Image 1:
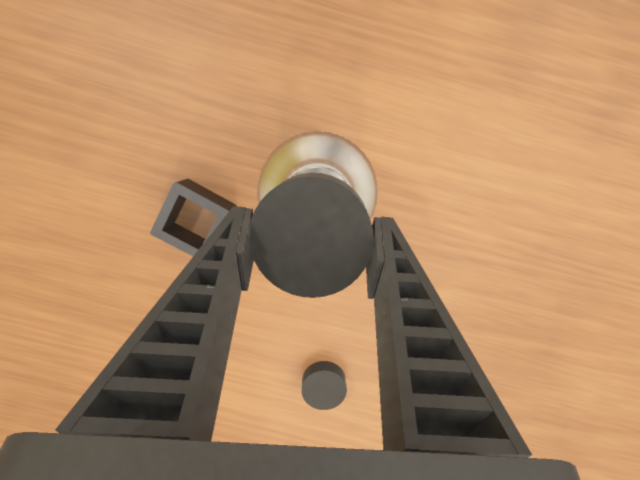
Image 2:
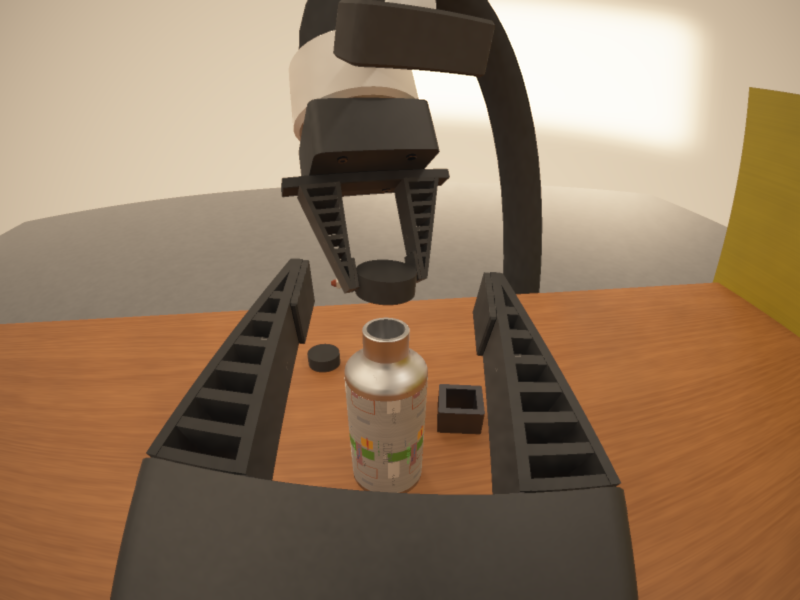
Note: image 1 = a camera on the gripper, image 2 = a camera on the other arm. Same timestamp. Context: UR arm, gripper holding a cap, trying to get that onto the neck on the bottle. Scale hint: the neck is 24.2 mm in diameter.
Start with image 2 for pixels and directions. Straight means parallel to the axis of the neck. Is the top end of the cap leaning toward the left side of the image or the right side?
Right side
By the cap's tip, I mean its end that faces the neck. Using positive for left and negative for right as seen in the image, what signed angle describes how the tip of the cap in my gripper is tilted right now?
3°
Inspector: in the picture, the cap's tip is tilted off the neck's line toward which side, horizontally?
Left
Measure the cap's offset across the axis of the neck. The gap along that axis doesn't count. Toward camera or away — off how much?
3.1 mm away from the camera.
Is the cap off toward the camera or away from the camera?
away from the camera
